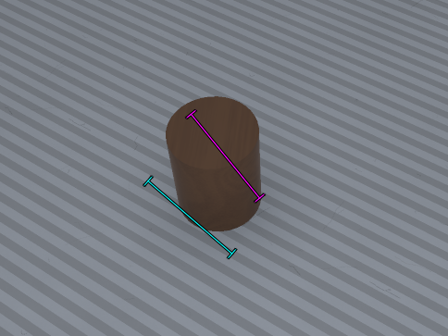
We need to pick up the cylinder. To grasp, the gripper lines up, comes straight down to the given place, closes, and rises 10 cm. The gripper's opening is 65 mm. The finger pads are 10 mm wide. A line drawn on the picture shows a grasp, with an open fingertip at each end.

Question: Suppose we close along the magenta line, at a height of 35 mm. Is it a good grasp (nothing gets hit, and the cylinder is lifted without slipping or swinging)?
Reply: Yes
